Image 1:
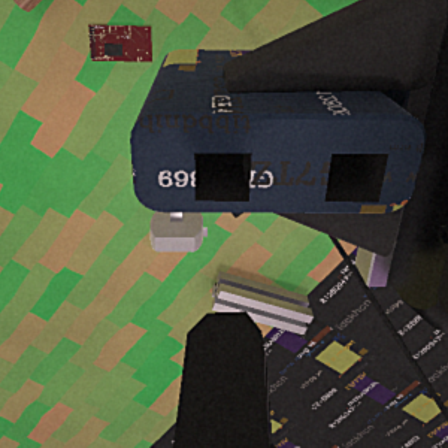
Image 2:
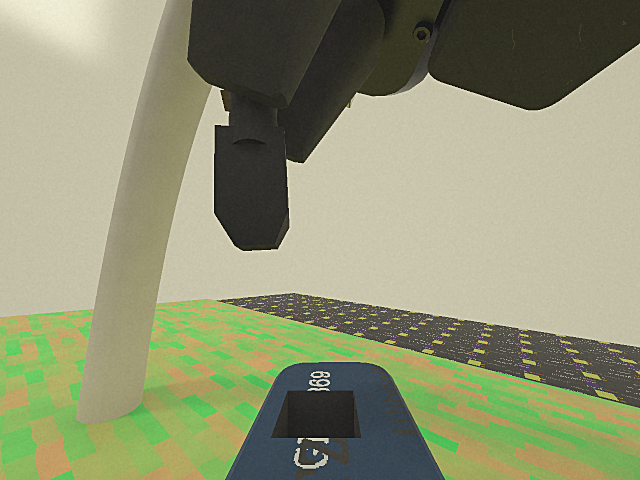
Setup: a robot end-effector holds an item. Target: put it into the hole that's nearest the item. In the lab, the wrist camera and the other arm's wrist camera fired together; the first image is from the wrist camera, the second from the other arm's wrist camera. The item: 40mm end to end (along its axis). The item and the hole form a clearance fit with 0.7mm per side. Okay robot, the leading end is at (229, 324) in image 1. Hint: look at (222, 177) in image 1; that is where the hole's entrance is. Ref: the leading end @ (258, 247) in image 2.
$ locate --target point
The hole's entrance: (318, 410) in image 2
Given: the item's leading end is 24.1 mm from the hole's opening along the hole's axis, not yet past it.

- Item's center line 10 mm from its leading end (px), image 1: (227, 406)
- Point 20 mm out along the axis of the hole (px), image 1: (227, 253)
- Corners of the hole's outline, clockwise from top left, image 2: (287, 390), (353, 390), (361, 437), (270, 437)
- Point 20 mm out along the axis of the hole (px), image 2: (318, 274)
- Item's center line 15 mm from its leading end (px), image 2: (255, 158)
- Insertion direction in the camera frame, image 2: [0.01, 1.00, -0.09]
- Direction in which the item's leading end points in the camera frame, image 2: [0.07, 0.98, -0.16]
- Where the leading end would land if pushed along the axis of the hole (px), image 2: (254, 411)
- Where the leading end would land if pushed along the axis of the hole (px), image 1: (222, 216)

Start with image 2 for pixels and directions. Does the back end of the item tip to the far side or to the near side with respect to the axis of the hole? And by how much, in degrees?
4.9 degrees to the far side

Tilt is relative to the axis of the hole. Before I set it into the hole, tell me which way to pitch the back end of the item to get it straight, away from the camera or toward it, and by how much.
Toward the camera by 4.9°

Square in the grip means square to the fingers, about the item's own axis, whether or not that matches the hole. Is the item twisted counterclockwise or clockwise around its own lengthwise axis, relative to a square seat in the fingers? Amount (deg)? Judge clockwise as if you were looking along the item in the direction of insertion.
9.0 degrees counterclockwise

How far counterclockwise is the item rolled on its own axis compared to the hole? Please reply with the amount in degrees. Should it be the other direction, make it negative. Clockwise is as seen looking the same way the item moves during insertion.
+8.8

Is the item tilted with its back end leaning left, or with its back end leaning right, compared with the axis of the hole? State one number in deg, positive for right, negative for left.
-3.0

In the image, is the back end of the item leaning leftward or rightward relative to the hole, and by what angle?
Leftward, 3.0°

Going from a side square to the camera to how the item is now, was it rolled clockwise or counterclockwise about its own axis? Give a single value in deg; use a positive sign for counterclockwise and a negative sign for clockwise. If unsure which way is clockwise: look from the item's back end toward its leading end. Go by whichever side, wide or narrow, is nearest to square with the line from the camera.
-8.2

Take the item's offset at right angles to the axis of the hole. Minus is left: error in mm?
-9.3 mm

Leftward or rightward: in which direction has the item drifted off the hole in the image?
Leftward
